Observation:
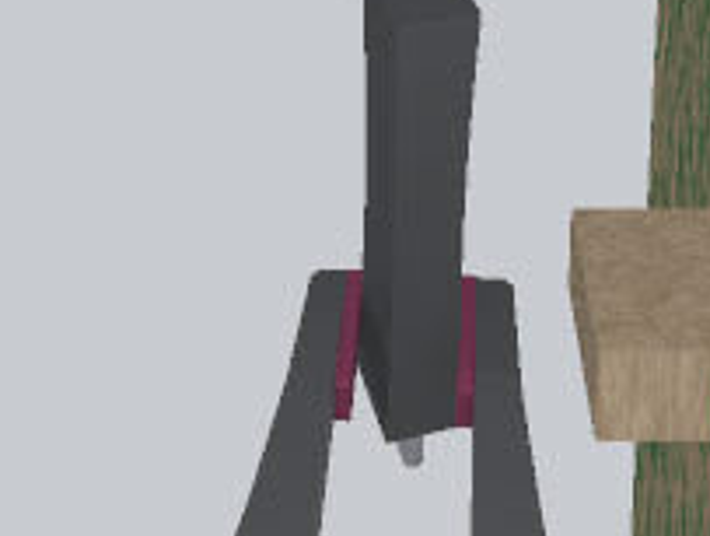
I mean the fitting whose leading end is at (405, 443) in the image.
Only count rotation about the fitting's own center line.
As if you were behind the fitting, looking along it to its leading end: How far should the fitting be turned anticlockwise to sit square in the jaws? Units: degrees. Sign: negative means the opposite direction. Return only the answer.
-20
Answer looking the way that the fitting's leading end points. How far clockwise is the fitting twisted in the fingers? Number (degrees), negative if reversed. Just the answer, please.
-20
